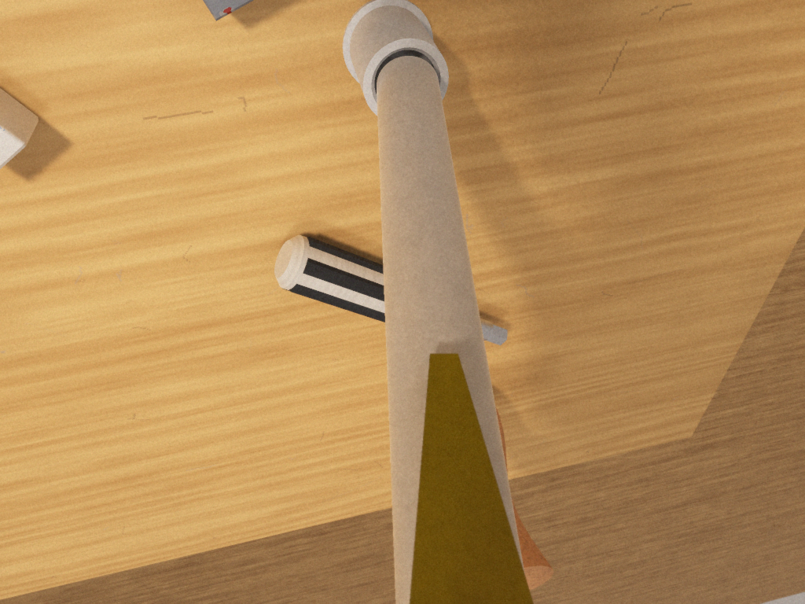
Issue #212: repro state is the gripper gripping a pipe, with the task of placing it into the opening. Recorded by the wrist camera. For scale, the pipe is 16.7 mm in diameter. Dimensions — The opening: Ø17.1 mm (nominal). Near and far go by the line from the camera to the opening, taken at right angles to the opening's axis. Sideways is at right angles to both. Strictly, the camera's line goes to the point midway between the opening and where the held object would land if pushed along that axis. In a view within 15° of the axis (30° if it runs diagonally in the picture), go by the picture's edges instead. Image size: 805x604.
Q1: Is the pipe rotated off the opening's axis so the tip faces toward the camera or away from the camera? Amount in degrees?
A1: 1 degree toward
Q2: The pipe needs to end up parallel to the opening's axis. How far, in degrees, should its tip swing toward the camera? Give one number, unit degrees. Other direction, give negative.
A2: -1
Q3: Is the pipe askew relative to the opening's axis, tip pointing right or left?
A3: Right
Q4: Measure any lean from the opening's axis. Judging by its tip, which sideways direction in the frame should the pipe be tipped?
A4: Left
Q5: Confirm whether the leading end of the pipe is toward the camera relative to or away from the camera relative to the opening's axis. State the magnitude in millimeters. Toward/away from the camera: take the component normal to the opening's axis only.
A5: 0.0 mm
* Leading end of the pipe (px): [407, 86]
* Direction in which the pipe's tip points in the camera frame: [-0.05, -0.76, 0.65]
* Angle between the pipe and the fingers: 6 degrees
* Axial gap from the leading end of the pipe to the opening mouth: 1.6 mm
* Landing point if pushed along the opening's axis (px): [406, 83]
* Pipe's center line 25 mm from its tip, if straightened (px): [429, 131]
